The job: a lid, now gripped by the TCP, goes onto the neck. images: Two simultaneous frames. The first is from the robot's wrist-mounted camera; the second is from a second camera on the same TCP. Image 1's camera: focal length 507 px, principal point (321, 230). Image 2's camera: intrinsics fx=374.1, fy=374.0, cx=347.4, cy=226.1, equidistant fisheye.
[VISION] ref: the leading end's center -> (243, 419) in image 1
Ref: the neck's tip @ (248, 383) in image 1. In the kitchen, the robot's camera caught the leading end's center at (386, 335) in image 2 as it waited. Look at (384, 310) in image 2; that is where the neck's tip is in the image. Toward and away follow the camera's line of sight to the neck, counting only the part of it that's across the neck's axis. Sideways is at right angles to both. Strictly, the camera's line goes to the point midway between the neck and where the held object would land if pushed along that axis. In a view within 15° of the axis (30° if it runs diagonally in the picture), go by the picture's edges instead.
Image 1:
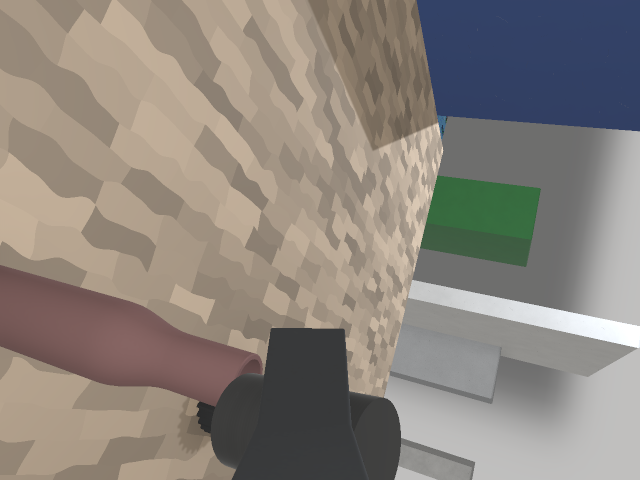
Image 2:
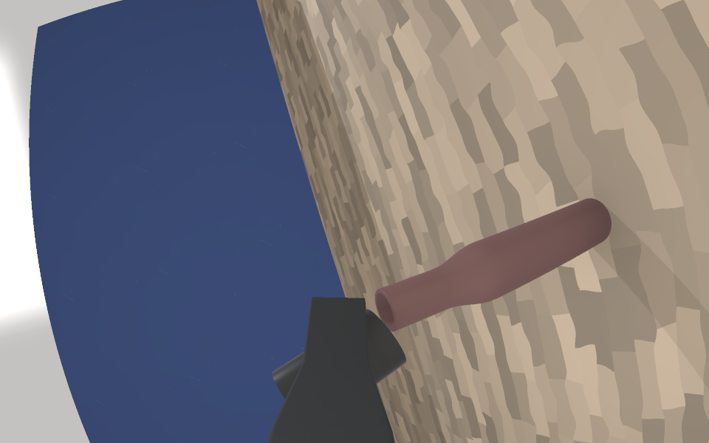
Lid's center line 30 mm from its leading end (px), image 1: (369, 452)
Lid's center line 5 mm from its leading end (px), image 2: (371, 346)
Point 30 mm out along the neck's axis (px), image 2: (288, 344)
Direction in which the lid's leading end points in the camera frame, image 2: [0.81, -0.52, 0.25]
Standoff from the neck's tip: 0.0043 m
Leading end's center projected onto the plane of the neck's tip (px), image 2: (399, 330)
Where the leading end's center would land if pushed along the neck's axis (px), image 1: (226, 412)

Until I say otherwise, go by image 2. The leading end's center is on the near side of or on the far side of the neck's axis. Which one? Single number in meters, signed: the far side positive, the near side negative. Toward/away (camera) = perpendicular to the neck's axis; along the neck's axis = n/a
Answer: -0.0055

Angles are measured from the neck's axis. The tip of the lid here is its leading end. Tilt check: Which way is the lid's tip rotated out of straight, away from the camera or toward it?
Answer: The tip is rotated 8° toward the camera.

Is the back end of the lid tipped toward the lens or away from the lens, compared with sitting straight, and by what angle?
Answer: Away from the lens, 8°

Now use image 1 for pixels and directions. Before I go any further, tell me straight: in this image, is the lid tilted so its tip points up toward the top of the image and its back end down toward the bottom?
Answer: No
